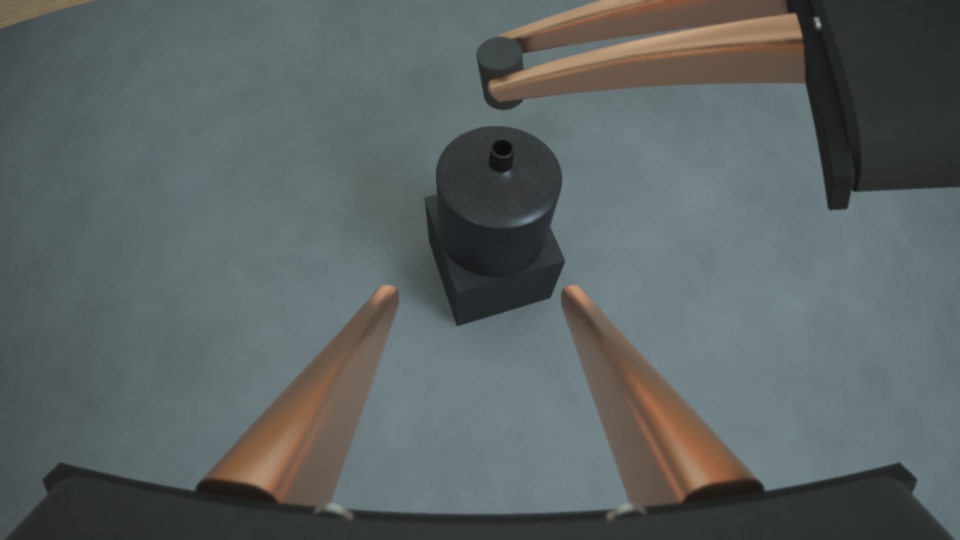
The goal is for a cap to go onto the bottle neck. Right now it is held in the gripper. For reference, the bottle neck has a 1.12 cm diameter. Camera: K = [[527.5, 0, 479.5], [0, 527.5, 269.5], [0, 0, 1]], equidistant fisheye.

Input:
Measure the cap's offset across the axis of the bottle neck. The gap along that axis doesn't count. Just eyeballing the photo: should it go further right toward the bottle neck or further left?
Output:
It should go further right.

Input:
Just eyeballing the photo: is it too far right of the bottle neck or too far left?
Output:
It's too far left.

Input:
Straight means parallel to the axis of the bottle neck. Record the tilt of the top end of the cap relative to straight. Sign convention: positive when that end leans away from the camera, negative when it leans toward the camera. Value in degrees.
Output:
-7°

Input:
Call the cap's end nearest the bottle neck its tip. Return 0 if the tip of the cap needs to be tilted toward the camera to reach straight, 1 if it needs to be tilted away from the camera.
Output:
0

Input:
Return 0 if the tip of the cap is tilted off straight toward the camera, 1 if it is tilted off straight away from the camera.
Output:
1

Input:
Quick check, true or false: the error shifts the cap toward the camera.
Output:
False

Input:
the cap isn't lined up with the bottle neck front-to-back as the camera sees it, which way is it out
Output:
back, away from the camera

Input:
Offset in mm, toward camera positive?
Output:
-3 mm

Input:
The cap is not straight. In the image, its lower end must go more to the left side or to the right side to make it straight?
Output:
left

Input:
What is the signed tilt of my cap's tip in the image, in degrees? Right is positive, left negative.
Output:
8°
